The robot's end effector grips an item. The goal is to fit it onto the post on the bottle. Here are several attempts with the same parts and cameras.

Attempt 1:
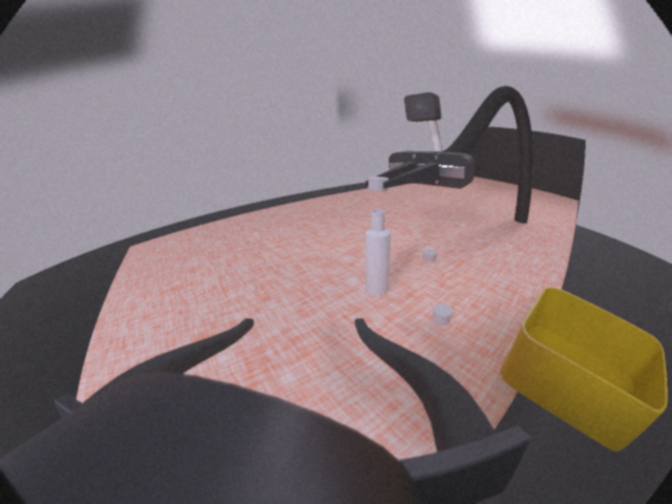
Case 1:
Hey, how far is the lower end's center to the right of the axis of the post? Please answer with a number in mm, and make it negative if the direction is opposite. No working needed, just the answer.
0.1
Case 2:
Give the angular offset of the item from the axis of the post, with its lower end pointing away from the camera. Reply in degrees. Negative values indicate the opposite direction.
-4
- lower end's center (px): (377, 189)
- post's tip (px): (378, 211)

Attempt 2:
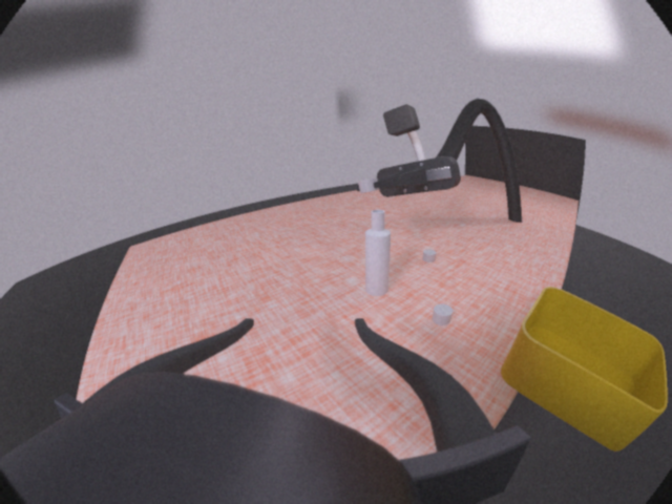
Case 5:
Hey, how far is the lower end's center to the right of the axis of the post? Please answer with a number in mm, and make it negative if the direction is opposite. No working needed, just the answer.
-8.2
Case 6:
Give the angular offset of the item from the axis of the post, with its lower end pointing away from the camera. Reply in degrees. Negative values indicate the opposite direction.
-9
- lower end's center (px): (370, 191)
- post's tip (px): (378, 211)

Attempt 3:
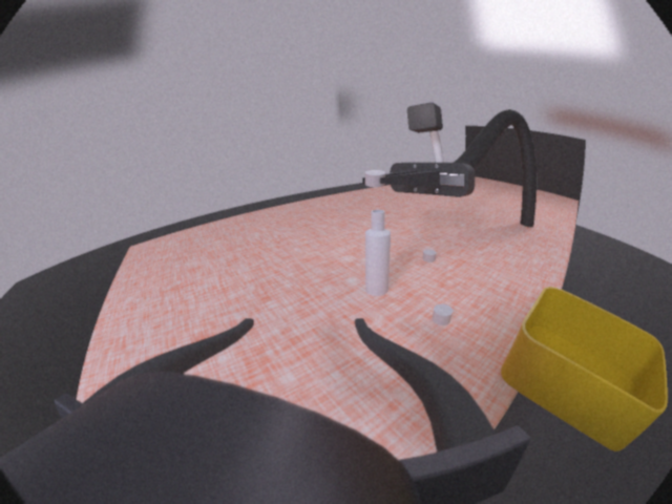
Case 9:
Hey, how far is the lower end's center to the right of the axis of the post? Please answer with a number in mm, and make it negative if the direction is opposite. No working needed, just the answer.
-2.5
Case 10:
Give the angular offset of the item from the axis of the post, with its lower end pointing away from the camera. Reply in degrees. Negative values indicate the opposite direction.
9
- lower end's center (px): (375, 184)
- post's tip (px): (378, 211)

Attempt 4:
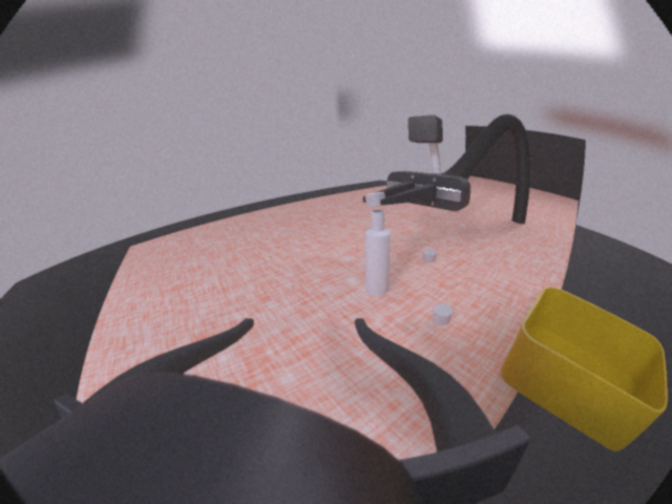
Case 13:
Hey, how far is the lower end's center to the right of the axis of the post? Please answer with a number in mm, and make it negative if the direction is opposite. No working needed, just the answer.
-1.6
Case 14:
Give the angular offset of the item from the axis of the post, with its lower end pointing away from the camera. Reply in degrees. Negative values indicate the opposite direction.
-8
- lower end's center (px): (376, 205)
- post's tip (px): (378, 211)

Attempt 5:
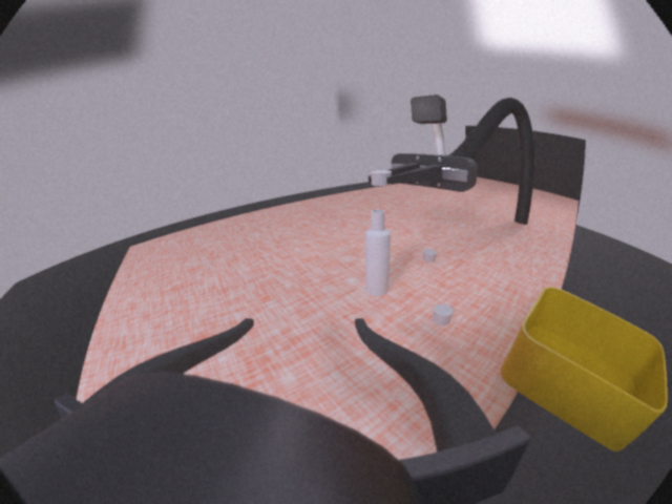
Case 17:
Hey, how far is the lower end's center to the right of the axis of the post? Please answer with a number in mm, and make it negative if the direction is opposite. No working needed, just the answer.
4.0
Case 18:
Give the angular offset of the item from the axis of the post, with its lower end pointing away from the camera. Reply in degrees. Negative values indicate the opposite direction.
2
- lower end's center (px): (381, 184)
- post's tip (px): (378, 211)

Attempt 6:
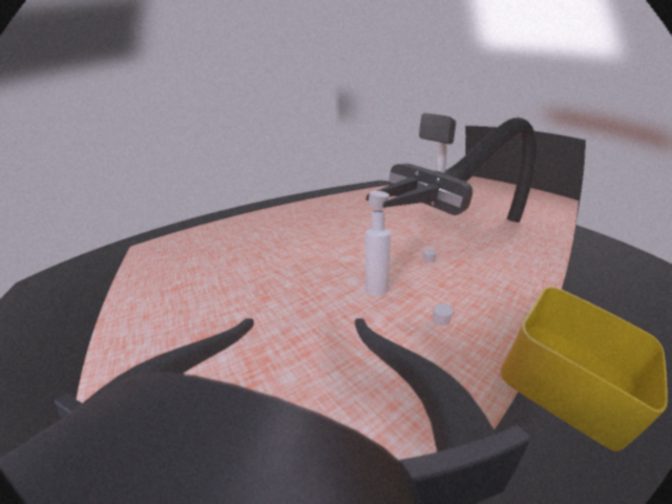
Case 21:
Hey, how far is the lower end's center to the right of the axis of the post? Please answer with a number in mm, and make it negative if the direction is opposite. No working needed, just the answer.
-0.3
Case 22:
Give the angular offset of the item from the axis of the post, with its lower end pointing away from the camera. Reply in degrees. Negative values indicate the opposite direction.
6
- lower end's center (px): (377, 205)
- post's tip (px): (378, 211)

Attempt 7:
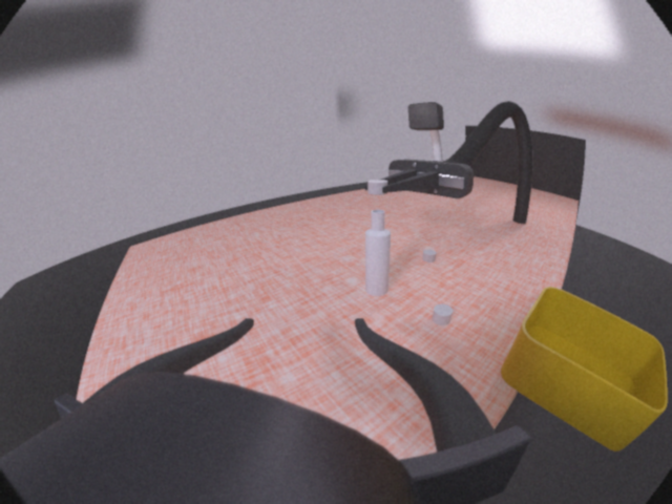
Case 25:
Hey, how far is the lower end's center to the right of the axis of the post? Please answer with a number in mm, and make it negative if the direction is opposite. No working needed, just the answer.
0.0
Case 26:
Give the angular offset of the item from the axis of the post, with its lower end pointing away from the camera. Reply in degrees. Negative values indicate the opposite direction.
0
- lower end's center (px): (377, 193)
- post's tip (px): (378, 211)

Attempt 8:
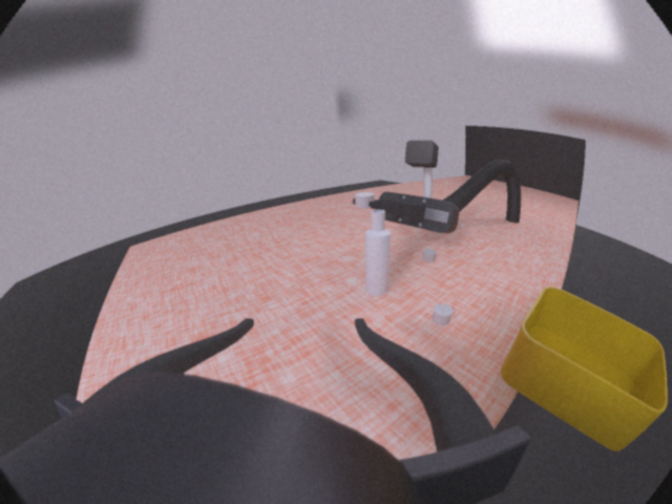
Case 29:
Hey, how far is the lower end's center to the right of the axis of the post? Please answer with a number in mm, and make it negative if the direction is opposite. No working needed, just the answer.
-13.8
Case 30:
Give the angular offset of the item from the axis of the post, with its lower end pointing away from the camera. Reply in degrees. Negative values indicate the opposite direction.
2
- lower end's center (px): (365, 205)
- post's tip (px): (378, 211)
